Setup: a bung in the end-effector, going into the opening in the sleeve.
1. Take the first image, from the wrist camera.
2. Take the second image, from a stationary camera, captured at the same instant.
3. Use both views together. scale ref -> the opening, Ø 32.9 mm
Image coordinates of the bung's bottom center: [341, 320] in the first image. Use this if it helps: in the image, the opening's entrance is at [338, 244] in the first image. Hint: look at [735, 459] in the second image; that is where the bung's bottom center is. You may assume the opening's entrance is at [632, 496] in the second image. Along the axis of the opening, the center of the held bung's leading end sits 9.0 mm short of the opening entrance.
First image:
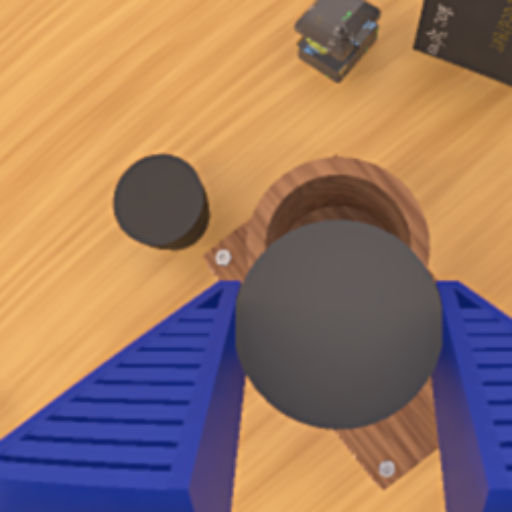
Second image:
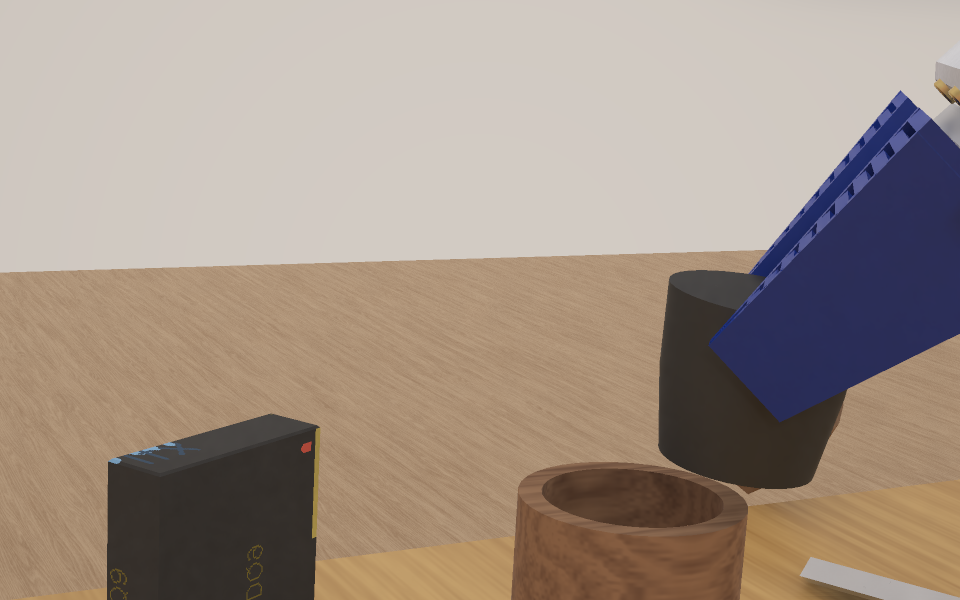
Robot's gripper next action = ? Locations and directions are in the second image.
Swing the bung's top 5° to the left, pivoting on its bottom. Shift the bung 17.6 mm to the left and 0.6 mm away from the viewer. Then slide it straight in.
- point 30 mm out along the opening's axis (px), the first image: [338, 214]
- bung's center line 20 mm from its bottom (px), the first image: [339, 323]
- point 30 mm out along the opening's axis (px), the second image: [645, 334]
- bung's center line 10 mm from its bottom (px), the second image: [745, 406]
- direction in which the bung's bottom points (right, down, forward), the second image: [-0.15, 0.96, 0.23]
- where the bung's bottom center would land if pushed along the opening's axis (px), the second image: [730, 507]
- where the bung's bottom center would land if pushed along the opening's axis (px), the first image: [341, 323]
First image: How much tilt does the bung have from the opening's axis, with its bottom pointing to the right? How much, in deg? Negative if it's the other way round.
+1
